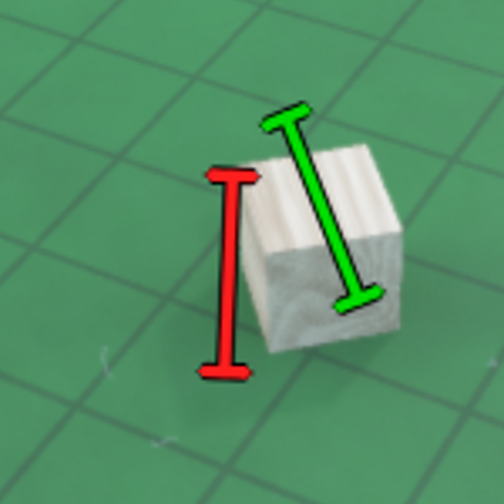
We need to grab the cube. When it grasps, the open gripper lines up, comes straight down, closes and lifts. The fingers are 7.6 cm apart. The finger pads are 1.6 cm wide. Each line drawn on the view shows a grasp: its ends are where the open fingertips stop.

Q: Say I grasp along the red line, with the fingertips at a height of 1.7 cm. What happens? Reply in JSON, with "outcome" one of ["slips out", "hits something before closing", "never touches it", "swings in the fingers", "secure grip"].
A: {"outcome": "slips out"}
